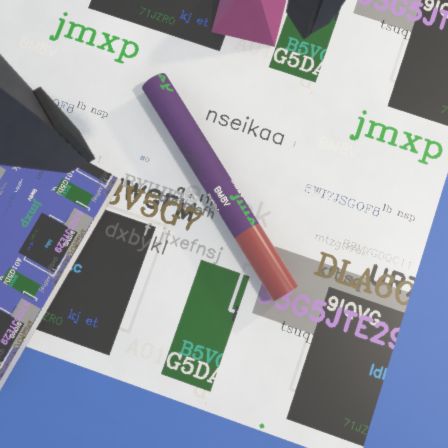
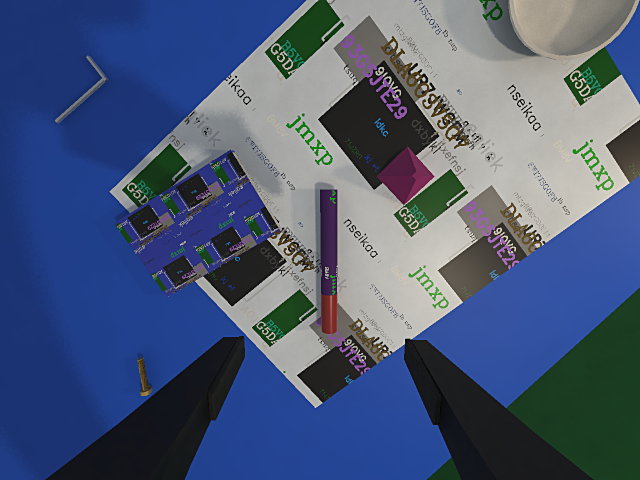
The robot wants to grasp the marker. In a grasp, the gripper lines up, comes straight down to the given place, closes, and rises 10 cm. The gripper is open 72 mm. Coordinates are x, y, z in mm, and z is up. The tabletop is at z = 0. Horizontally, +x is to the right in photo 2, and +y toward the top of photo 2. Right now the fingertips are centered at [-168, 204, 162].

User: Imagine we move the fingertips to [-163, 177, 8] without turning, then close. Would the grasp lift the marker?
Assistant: Yes

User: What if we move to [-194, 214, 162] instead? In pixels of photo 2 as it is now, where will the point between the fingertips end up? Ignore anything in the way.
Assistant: [266, 327]

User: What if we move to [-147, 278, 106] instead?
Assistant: [359, 181]
